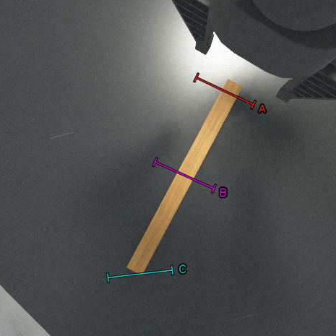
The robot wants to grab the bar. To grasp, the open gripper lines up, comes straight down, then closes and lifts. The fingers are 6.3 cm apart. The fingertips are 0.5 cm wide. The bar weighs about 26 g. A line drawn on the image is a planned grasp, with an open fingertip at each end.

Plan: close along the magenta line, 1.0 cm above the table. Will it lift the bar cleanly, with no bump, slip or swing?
Yes.
